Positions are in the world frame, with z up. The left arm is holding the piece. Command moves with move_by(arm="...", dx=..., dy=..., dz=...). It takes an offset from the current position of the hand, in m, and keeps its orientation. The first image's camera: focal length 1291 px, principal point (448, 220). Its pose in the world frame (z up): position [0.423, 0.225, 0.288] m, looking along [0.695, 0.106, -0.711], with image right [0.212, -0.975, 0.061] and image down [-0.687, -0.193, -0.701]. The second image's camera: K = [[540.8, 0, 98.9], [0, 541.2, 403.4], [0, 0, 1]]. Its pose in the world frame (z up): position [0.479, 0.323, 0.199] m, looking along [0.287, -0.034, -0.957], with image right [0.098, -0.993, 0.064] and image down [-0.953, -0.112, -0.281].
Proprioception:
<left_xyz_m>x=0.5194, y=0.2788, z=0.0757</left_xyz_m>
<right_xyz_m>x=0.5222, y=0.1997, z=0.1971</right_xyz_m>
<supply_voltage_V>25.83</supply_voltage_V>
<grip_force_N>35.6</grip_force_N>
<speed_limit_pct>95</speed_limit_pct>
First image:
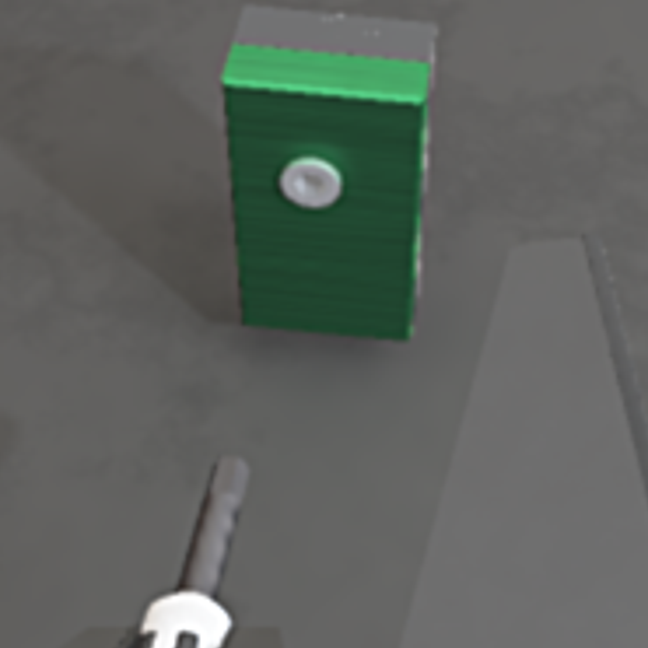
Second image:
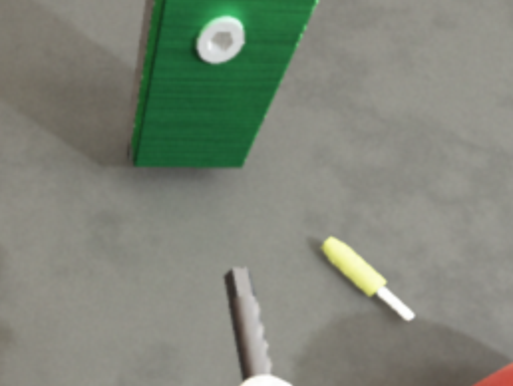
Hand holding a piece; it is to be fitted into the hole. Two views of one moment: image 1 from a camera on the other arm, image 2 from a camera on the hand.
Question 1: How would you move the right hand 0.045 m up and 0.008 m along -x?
move_by(arm="right", dx=-0.0080, dy=0.0000, dz=0.0450)

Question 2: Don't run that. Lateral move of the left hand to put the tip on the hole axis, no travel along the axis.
move_by(arm="left", dx=0.0005, dy=-0.0034, dz=0.0011)
